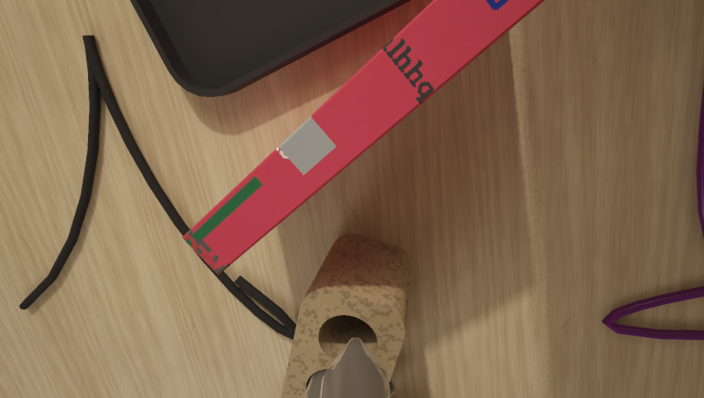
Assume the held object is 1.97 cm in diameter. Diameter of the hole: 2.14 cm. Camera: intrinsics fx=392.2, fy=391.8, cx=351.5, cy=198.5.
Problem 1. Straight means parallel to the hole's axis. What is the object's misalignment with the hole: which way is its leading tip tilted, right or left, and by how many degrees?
Left, 10 degrees
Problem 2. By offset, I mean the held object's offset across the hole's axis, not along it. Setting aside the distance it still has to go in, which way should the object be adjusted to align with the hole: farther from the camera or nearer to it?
Farther
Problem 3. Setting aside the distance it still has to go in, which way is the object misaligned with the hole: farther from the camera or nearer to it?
Nearer
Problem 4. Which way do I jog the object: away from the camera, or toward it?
away
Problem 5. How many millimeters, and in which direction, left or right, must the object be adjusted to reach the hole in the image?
2.9 mm, left
